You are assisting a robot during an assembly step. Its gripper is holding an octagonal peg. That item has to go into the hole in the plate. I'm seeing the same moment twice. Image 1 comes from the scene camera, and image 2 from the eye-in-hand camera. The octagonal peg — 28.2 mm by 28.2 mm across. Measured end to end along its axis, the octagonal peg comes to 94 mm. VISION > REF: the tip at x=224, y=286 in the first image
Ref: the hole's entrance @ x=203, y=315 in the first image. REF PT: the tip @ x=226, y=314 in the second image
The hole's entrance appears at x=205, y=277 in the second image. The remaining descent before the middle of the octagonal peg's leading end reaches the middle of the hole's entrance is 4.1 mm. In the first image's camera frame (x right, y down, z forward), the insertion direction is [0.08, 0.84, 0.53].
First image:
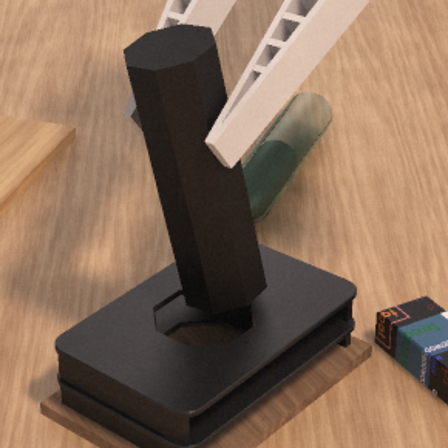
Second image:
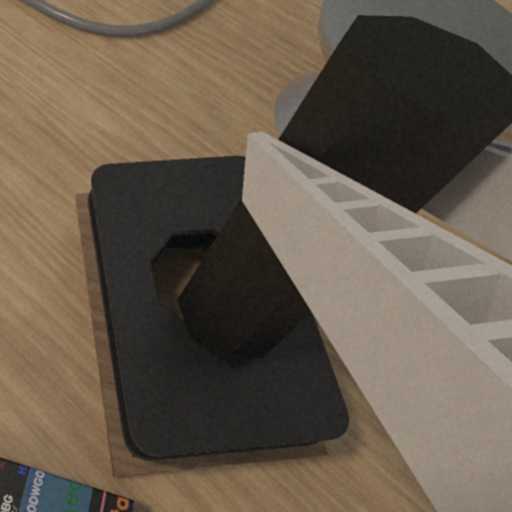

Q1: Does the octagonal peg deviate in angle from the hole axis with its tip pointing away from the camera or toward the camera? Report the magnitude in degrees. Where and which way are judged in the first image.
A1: Away, 2 degrees

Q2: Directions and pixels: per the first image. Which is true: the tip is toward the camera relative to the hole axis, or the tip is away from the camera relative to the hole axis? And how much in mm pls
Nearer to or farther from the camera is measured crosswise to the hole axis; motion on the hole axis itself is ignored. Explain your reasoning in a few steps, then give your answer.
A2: The first image: tip at x=224, y=286, hole at x=203, y=315
The second image: tip at x=226, y=314, hole at x=205, y=277
Let g be the gap along the axis, d the offset away from the first image's camera, and s the offset to the right in the first image
s ≈ 7.2 mm
In the first image it looks 10.0 mm out along the axis: 0.82 g + 0.57 d - 0.01 s = 10.0
In the second image it looks 11.0 mm across the axis (right is positive): 1.0 d - 0.08 s = 11.0
Solving: g = 4.2 mm, d = 11.6 mm
=> Away, 11.6 mm

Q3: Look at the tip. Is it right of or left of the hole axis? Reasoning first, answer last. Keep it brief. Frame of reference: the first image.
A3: Tip at x=224, y=286, hole at x=203, y=315
Gap along the axis ≈ 4.1 mm
Pushed straight in, it lands at x=224, y=296
Its miss has a component of 20.9 px right
Scale that way ≈ 2.92 px/mm
Offset = 20.9 / 2.92 = 7.2 mm
=> Right

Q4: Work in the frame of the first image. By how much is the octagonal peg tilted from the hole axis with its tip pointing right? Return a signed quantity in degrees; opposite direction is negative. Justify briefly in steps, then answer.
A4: Tip at x=224, y=286
50 mm back along its center line: x=196, y=165
If it were straight, that would be at x=223, y=159
The difference has a component of 27.6 px left
At about 3.08 px/mm, that's 27.6 / 3.08 = 9.0 mm
Its top leans asin(9.0 / 50) = 10° that way, so its tip points right
=> 10
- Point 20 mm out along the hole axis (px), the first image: x=202, y=266
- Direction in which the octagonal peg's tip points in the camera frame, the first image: [0.26, 0.81, 0.53]
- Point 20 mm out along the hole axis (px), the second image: x=224, y=251
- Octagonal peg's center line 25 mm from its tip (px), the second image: x=261, y=271
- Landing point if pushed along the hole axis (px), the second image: x=222, y=318
